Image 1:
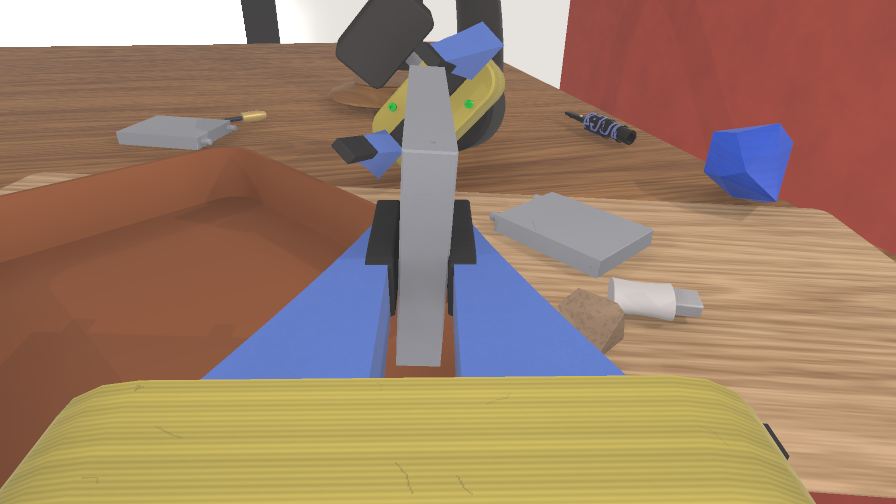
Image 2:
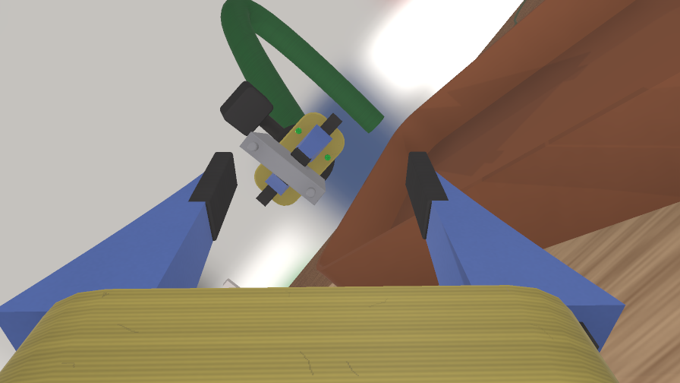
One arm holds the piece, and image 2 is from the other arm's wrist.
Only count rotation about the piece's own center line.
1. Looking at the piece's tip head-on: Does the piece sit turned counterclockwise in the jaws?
Yes
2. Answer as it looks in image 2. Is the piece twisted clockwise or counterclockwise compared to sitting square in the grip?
Counterclockwise
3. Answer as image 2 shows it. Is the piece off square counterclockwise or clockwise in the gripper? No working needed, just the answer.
Counterclockwise
